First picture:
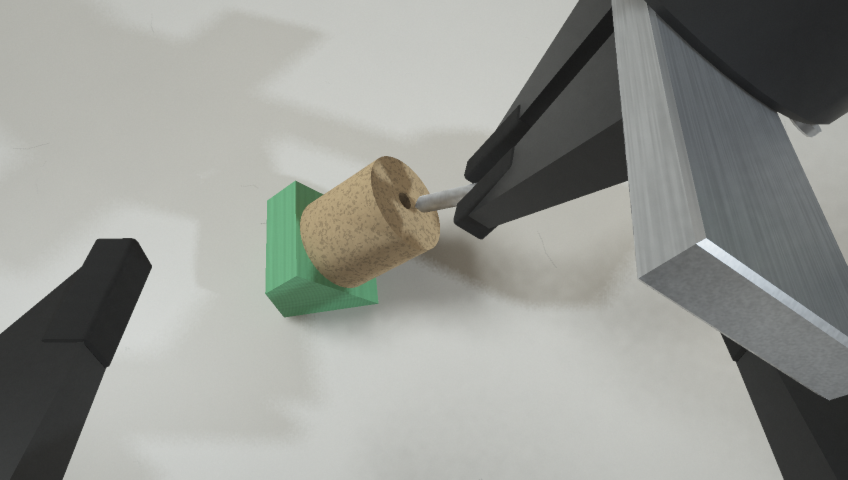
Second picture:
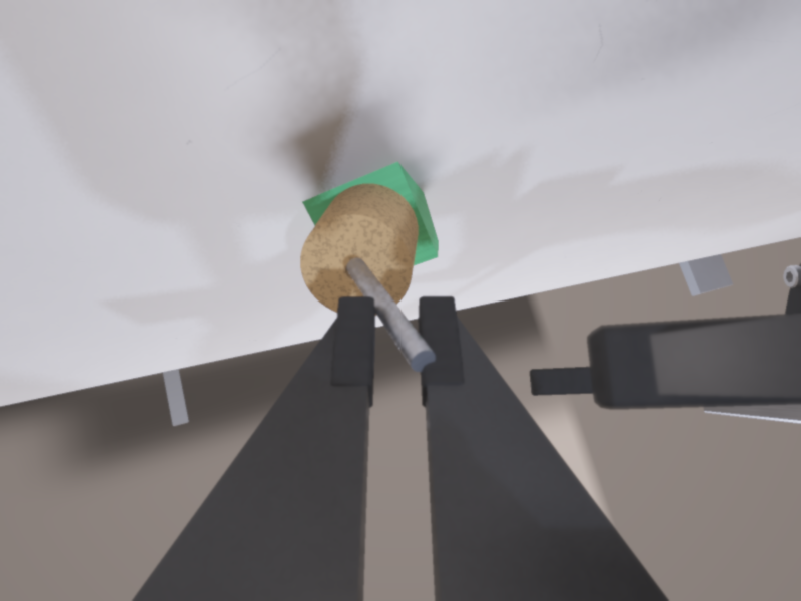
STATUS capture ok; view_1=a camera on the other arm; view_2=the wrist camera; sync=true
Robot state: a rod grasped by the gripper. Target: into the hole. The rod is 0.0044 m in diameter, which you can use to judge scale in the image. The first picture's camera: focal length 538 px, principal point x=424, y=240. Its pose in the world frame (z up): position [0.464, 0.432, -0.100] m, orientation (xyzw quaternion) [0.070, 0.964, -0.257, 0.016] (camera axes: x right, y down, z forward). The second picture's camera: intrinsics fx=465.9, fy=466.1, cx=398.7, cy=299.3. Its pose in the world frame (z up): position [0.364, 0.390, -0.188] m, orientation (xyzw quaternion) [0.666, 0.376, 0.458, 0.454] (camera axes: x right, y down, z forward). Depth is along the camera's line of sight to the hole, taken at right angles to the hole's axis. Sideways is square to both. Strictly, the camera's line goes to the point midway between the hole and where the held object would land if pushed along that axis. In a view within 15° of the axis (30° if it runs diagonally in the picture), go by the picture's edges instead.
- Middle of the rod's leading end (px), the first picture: x=417, y=205
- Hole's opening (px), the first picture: x=405, y=199
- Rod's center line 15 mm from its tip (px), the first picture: x=454, y=197
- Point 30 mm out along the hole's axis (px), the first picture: x=503, y=142
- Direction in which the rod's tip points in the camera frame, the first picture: [-0.61, 0.08, 0.79]
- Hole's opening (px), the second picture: x=355, y=272
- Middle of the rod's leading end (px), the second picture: x=352, y=262
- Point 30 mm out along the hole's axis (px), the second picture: x=327, y=342
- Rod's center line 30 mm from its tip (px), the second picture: x=400, y=329
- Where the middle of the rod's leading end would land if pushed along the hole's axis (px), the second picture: x=353, y=259
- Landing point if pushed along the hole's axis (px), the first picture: x=413, y=207
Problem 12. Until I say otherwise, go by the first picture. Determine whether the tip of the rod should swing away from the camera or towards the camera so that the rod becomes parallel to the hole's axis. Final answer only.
Towards
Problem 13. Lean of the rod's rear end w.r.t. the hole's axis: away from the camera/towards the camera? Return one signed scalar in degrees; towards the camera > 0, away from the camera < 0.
25
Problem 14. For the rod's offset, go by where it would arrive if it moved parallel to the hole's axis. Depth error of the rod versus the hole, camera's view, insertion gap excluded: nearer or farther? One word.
farther
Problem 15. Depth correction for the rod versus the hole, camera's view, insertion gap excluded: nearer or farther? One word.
nearer
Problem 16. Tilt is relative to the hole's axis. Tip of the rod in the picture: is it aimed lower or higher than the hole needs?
higher
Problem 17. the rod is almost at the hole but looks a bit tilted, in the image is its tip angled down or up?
its tip is angled up.
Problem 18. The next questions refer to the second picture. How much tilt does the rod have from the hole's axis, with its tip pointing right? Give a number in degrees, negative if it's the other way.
-25
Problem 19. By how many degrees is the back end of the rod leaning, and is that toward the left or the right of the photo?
25°, toward the right.
